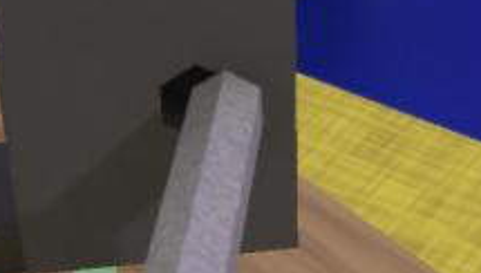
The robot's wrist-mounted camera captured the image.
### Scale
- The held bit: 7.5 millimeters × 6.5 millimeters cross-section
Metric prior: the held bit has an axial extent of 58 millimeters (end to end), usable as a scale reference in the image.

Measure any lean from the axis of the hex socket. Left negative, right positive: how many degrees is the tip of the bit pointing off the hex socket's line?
14°
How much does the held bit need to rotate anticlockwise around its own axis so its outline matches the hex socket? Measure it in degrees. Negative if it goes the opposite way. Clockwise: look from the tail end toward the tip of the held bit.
-2
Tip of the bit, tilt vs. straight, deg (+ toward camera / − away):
-3°
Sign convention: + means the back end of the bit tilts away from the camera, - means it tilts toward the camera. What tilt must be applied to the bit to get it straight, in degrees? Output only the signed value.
+3
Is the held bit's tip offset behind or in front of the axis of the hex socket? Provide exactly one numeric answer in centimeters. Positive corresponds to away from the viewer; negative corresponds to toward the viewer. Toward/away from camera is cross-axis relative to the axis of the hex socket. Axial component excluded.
-0.04
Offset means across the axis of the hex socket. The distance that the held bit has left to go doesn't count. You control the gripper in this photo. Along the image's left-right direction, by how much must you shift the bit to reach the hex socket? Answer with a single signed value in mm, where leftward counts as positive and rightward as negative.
+2.9 mm
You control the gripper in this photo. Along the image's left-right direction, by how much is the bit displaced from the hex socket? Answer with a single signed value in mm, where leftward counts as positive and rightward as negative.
-2.9 mm
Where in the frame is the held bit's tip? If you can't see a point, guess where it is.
[228, 103]
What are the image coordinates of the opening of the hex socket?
[197, 102]
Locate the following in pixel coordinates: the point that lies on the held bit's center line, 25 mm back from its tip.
[196, 248]
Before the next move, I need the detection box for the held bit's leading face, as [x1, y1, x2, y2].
[198, 74, 258, 130]
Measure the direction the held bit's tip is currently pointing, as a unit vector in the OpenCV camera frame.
[0.01, -0.63, 0.78]
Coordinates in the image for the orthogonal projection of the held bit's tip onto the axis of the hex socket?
[200, 114]
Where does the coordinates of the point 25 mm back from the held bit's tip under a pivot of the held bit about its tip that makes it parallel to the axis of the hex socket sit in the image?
[271, 244]
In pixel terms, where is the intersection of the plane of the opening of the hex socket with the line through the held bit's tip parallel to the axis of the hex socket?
[225, 91]
